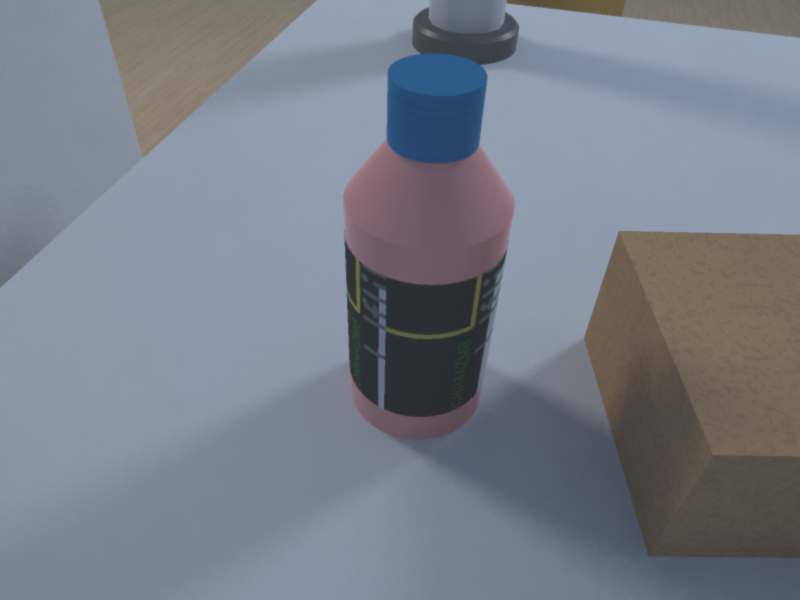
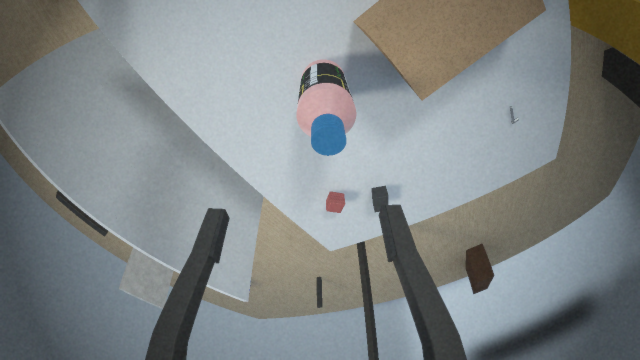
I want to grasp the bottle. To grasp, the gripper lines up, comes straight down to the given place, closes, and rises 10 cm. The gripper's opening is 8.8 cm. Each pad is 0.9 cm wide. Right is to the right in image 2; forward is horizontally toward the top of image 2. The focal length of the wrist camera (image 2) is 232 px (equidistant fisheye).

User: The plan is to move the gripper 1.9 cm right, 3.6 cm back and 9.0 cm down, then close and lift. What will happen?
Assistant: The fingers miss it, and close on air.
